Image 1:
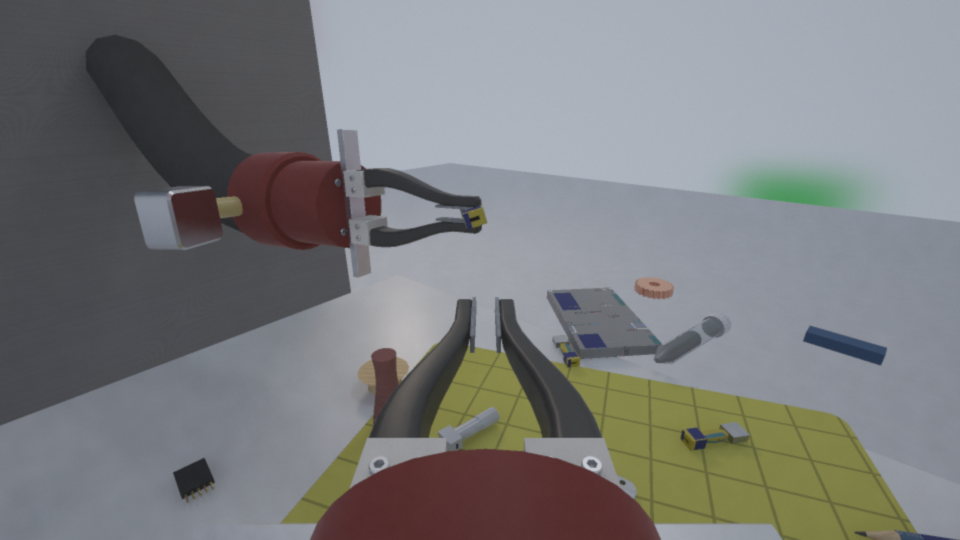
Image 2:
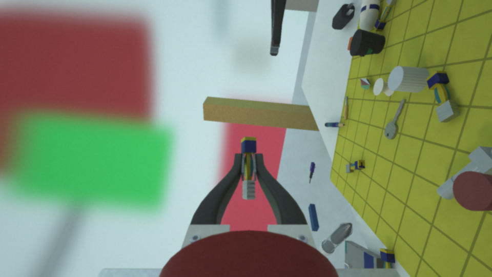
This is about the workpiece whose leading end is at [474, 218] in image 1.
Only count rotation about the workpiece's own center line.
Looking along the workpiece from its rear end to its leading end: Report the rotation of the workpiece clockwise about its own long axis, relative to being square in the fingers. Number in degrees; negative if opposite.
15.7
